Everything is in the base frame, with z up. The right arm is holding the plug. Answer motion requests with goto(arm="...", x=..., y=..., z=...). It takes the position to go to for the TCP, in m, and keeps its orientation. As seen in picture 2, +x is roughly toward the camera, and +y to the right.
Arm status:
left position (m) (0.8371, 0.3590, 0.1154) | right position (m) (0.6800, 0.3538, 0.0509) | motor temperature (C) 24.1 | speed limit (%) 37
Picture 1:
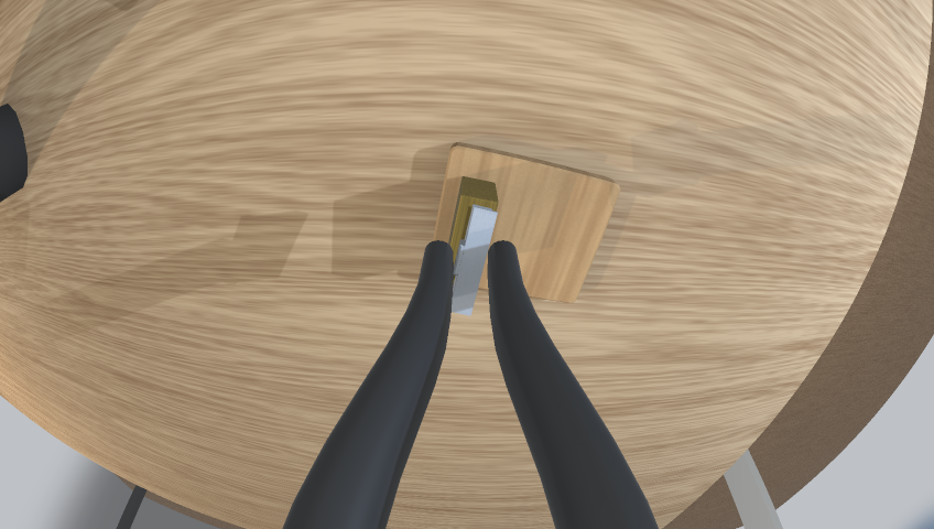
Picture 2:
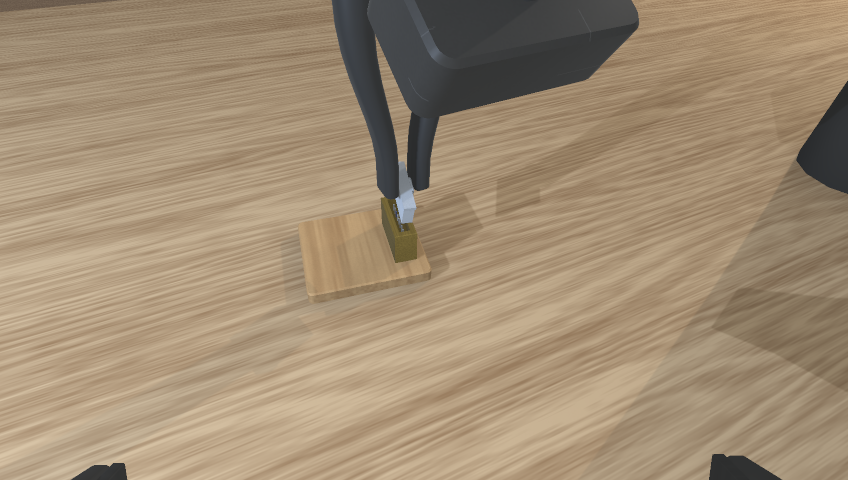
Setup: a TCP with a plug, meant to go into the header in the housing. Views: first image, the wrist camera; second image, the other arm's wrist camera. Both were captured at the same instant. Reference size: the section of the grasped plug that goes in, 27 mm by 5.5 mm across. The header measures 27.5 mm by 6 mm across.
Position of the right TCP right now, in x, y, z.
(0.6800, 0.3538, 0.0509)
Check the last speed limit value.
37%
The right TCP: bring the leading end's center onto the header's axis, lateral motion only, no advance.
goto(arm="right", x=0.6748, y=0.3519, z=0.0509)
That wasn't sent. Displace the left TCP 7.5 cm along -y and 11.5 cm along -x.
goto(arm="left", x=0.7221, y=0.2840, z=0.1154)
